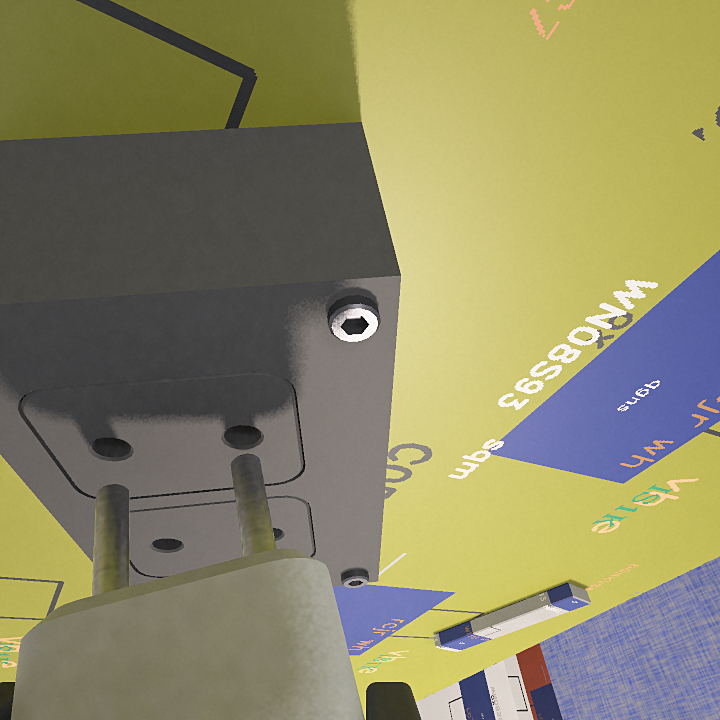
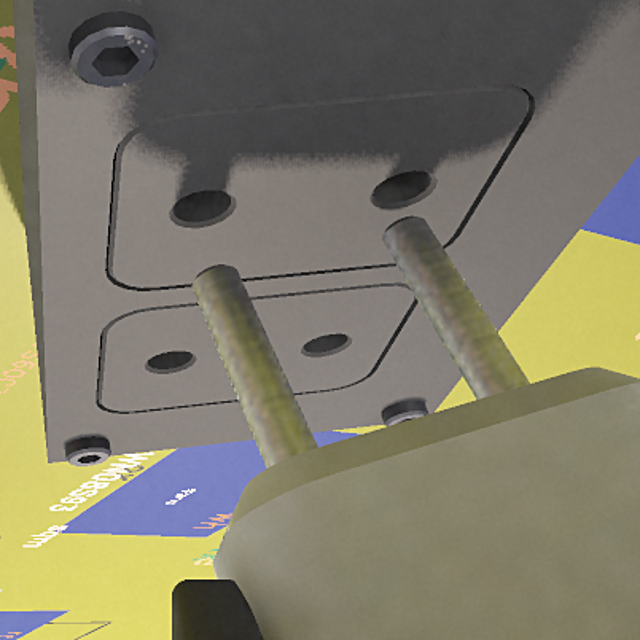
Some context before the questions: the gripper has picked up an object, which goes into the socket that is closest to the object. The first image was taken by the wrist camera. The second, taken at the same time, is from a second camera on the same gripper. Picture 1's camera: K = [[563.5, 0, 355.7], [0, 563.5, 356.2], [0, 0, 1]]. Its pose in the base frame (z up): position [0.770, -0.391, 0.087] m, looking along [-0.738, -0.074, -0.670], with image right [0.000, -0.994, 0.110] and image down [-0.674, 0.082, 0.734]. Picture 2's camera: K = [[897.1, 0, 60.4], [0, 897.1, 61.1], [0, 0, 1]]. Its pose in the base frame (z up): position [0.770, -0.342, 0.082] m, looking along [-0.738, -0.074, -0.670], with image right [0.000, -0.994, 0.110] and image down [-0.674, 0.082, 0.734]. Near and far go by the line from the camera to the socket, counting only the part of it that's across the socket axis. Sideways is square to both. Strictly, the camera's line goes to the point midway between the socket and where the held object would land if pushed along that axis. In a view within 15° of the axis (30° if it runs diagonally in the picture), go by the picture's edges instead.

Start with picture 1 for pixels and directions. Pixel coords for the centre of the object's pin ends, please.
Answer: (180, 475)
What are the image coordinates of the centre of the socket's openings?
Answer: (177, 443)
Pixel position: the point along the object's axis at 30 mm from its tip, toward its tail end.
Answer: (196, 701)
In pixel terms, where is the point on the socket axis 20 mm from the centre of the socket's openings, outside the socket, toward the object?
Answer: (160, 579)
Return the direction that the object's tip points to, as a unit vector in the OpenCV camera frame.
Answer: [-0.27, -0.71, 0.65]
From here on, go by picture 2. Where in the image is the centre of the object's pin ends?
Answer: (308, 250)
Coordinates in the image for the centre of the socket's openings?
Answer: (304, 199)
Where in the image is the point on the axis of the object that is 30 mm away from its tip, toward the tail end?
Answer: (499, 611)
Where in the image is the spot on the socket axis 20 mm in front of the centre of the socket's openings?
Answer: (379, 416)
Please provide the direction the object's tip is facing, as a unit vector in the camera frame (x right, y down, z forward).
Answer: [-0.27, -0.71, 0.65]
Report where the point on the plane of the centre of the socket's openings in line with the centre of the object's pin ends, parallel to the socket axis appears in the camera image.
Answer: (298, 218)
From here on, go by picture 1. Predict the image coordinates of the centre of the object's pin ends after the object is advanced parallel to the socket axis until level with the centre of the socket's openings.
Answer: (182, 455)
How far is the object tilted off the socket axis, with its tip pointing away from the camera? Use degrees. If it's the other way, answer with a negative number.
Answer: 3
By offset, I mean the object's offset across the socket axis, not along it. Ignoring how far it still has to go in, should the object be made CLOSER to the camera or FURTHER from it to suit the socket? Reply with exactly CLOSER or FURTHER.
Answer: CLOSER
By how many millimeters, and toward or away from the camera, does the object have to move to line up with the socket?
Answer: 2.9 mm toward the camera.
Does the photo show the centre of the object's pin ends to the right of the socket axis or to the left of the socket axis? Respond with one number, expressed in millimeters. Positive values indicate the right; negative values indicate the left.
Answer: 0.9
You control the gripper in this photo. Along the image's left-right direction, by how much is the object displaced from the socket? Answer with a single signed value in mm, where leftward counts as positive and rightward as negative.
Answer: -0.9 mm
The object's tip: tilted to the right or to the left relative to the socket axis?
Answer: left
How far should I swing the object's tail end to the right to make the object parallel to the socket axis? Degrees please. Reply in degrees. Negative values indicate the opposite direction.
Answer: -9
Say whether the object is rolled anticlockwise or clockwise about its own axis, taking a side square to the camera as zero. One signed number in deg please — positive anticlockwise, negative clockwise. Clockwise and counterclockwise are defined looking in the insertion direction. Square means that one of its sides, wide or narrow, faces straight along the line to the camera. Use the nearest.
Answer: 11
